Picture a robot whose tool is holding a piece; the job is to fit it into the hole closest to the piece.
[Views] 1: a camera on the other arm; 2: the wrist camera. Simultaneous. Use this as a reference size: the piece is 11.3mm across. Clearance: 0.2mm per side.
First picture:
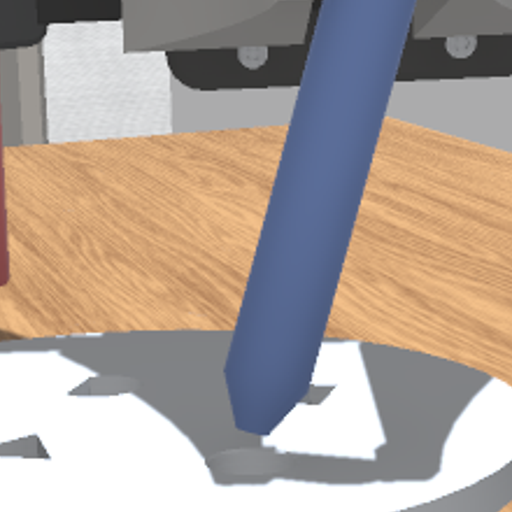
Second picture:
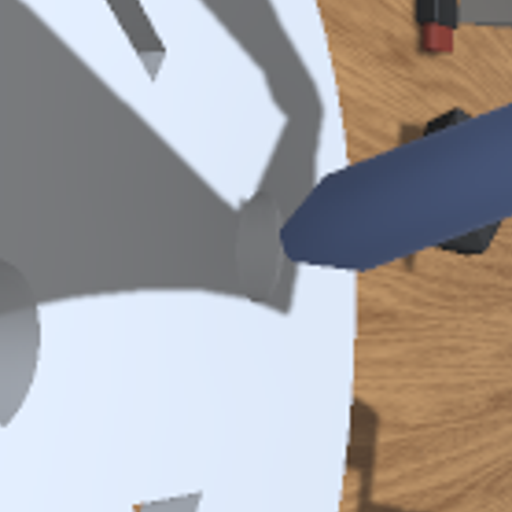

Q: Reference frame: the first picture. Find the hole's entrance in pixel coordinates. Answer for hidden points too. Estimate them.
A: (252, 461)

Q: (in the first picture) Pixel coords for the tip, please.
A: (251, 432)

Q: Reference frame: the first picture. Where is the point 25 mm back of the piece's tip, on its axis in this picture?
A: (303, 243)

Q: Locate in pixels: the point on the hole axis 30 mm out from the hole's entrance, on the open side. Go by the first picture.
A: (247, 230)

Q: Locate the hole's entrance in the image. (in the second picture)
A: (261, 247)

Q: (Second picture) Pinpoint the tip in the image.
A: (291, 244)

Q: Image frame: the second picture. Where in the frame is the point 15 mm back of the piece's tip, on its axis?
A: (416, 196)

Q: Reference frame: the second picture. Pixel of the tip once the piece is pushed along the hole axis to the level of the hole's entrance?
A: (258, 244)

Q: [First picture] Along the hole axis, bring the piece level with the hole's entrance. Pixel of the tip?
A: (252, 459)

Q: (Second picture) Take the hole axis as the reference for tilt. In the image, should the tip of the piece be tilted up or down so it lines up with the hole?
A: up

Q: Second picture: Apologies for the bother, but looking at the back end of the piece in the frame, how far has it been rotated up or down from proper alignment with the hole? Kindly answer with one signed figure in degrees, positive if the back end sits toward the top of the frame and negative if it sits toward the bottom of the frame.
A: +19°

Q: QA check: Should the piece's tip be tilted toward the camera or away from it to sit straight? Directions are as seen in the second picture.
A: The tip should be tilted 6° toward the camera.

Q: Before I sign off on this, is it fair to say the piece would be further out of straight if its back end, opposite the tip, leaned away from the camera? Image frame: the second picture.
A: No

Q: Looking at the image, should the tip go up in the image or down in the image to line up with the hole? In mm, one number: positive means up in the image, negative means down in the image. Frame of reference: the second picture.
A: 0
